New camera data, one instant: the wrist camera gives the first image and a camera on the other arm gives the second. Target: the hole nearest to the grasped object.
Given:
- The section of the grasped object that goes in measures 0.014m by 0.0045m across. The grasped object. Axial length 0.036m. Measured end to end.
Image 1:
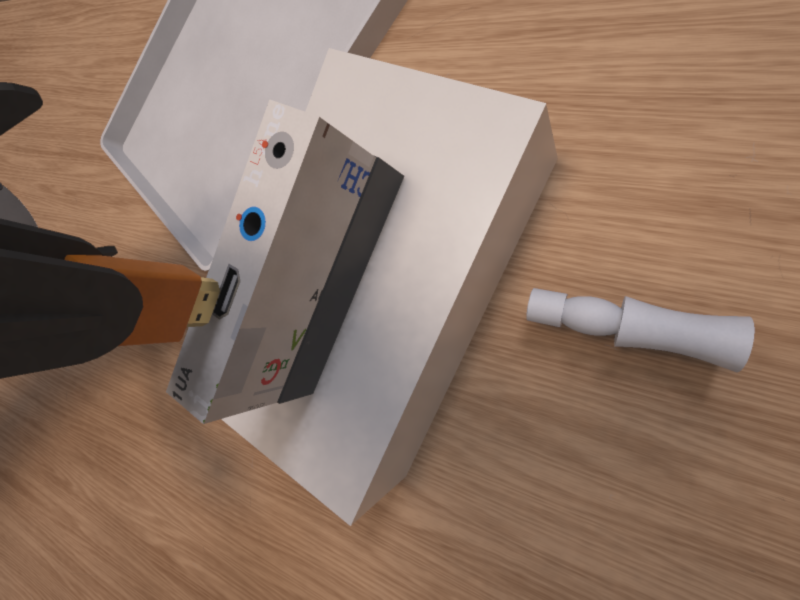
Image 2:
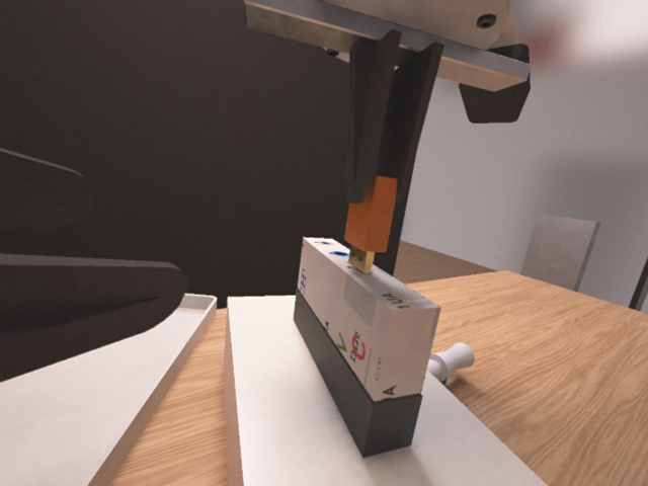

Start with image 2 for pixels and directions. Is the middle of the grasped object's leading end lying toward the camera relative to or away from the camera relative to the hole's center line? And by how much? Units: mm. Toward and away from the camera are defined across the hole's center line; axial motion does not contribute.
toward, 5.6 mm
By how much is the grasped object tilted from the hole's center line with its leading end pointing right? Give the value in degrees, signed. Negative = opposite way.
0.0
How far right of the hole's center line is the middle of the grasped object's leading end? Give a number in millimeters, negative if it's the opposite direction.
-0.1
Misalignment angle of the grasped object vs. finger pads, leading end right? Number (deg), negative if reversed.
0.0
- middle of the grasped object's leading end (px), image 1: [209, 303]
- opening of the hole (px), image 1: [226, 293]
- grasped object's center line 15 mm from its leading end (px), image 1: [160, 302]
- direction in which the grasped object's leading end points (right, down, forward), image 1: [0.42, 0.02, 0.91]
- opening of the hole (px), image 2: [360, 267]
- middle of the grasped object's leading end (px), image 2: [360, 267]
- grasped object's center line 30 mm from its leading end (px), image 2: [372, 192]
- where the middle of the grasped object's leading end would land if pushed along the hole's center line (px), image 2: [359, 271]
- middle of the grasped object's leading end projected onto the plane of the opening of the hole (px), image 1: [214, 304]
